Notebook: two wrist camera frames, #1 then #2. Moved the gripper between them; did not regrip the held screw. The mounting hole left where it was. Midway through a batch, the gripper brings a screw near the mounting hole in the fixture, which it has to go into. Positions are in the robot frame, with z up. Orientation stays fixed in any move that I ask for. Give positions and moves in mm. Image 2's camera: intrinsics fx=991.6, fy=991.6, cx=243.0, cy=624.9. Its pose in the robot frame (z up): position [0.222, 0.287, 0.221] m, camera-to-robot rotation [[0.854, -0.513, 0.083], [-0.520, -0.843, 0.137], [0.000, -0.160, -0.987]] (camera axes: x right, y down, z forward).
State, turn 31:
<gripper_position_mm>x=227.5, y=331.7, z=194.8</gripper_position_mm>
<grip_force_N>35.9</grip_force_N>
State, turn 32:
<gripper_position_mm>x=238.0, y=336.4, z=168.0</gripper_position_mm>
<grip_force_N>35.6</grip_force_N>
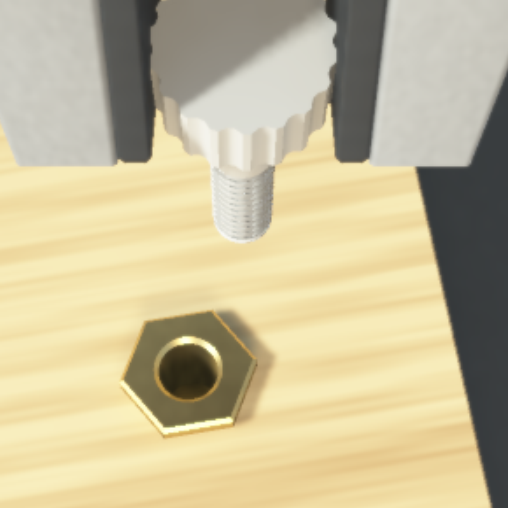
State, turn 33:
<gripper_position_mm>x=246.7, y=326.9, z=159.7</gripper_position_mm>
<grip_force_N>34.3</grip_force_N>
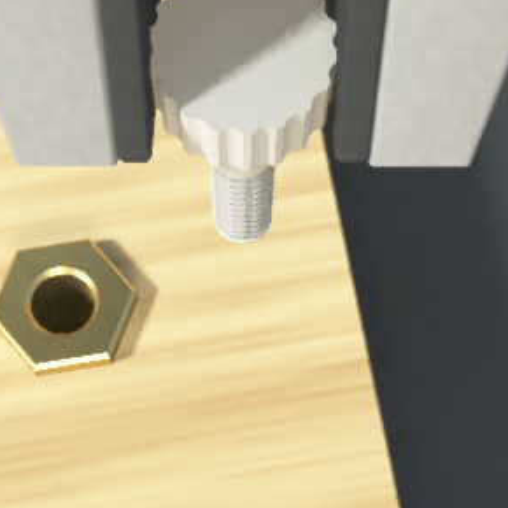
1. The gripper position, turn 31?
x=227.5, y=331.7, z=194.8
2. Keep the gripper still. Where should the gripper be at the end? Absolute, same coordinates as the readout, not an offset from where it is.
x=246.7, y=326.9, z=159.7
